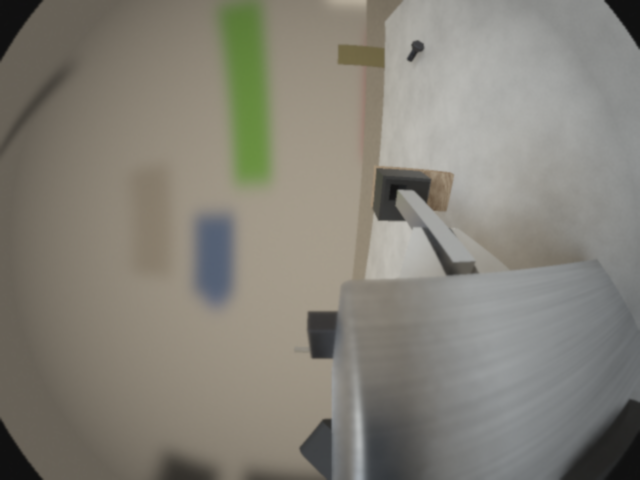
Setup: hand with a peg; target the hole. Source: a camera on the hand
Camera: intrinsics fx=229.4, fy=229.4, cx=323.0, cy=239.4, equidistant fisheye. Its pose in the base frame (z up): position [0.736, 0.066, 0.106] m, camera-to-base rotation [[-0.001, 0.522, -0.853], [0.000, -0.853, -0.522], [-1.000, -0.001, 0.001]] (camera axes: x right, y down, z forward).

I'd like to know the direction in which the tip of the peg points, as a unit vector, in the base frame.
[-1.00, 0.00, 0.00]
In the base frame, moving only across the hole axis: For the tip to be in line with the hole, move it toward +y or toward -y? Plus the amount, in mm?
-y, 2.2 mm
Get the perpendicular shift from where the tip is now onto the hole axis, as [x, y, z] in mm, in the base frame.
[0.0, -2.2, -0.7]
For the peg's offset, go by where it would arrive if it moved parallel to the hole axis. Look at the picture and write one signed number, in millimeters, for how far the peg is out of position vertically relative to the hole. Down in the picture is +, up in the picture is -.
-2.2 mm
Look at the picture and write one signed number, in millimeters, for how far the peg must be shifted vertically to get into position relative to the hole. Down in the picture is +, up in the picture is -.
+2.2 mm
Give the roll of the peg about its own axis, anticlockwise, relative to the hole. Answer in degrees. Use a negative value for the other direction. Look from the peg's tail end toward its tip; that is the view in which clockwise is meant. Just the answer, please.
0
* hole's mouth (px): (397, 192)
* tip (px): (404, 198)
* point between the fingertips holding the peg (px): (434, 230)
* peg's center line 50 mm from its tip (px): (438, 241)
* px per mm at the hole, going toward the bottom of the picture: 1.4
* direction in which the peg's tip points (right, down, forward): [0.00, -0.52, 0.85]
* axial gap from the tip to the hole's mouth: 16.1 mm
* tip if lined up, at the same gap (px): (405, 201)
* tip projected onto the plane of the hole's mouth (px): (397, 189)
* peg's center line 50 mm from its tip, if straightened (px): (439, 241)
